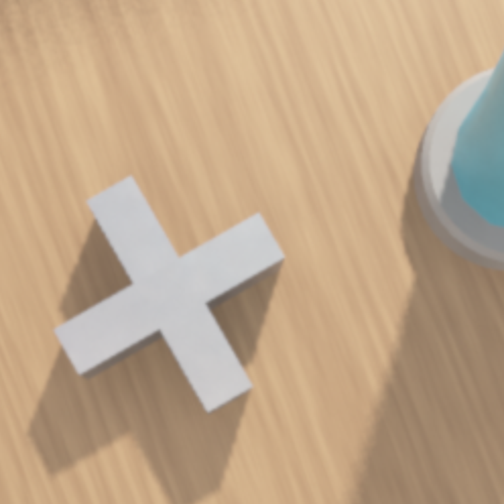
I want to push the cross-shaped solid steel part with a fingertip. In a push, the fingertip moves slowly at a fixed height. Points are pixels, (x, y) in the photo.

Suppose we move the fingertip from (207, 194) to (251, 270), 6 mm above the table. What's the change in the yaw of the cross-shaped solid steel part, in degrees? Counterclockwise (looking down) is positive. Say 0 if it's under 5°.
-22

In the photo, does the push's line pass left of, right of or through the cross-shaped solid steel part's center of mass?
Right of it

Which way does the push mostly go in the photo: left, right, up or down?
down
